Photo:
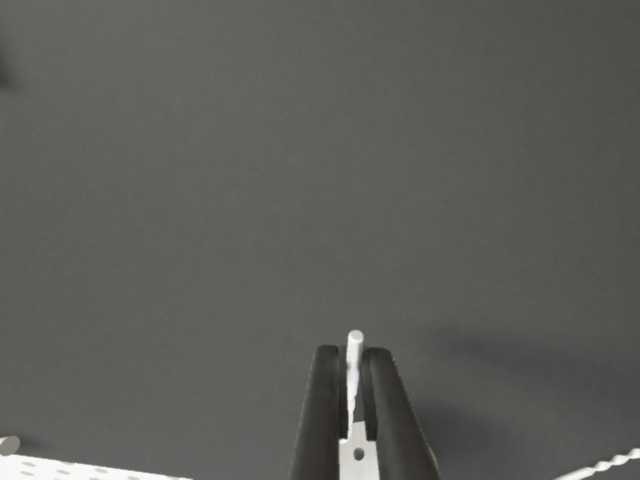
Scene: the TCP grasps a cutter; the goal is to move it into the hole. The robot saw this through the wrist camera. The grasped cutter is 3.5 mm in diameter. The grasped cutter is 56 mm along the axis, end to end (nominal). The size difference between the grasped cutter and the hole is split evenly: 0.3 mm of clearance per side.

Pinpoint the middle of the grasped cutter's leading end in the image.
(344, 439)

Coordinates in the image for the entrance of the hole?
(358, 453)

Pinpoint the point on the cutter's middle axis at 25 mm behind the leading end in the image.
(349, 402)

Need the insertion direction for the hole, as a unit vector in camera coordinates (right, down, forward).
[0.42, 0.74, 0.52]

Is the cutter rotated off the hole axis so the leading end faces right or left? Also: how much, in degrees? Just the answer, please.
Left, 25°

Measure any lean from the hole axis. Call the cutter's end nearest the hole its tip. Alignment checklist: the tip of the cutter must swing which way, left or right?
right
